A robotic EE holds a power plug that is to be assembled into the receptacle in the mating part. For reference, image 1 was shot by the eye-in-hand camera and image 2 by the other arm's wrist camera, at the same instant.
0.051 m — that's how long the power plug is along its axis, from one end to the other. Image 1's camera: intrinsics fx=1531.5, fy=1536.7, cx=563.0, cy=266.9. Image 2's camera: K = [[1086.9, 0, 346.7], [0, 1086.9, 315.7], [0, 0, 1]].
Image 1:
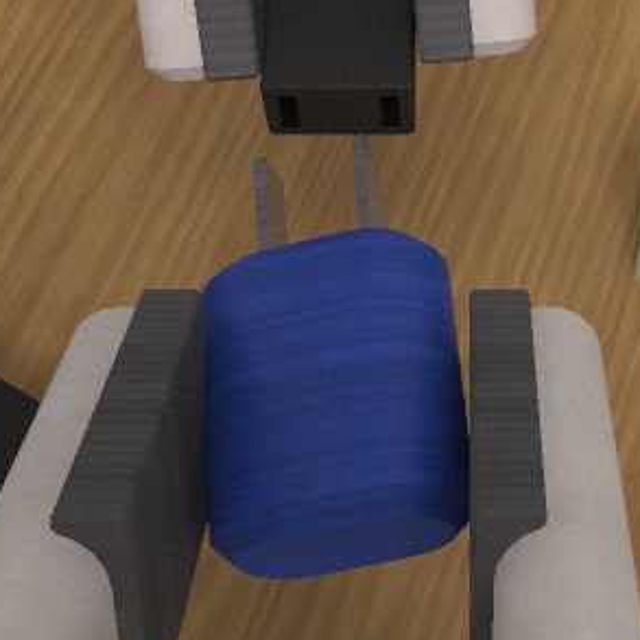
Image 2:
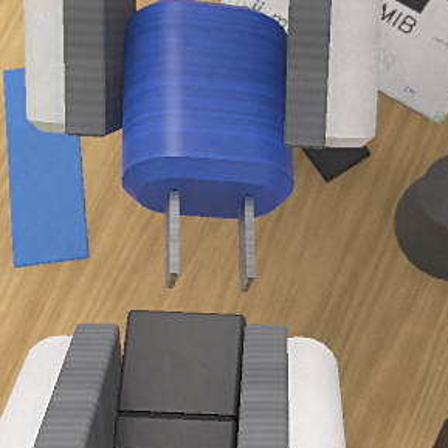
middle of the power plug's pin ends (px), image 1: [316, 157]
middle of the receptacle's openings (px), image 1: [339, 112]
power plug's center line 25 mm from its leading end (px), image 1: [330, 337]
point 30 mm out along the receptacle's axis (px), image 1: [332, 325]
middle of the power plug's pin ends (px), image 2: [210, 284]
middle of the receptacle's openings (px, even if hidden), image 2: [190, 322]
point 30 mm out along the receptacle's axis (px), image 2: [206, 160]
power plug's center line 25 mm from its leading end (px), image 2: [208, 151]
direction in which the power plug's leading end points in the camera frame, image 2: [0.05, 0.94, -0.33]
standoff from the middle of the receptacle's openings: 6.9 mm
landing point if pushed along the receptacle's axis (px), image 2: [206, 322]
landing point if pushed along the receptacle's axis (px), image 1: [318, 111]
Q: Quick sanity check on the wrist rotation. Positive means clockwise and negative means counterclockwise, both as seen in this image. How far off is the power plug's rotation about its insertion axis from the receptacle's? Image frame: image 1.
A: -16°
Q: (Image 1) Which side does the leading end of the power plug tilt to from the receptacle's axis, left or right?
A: left
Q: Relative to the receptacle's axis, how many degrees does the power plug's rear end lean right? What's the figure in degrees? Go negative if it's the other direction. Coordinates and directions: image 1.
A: 6
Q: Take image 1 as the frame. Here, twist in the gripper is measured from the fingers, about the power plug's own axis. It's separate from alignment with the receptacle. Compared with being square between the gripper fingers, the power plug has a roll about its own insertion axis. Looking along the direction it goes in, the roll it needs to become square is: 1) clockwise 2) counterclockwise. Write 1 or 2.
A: 1
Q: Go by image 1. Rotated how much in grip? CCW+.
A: +16°
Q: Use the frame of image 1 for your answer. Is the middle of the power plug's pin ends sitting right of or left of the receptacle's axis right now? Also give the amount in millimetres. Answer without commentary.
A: 2.7 mm left
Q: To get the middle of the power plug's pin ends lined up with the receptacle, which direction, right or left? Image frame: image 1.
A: right
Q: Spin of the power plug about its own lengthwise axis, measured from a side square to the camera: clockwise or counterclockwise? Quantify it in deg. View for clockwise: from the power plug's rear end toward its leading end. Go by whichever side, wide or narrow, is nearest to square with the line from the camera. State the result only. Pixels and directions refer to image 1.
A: 18 degrees counterclockwise
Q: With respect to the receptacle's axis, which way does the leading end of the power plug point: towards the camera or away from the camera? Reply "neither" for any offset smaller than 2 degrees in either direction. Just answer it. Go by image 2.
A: neither
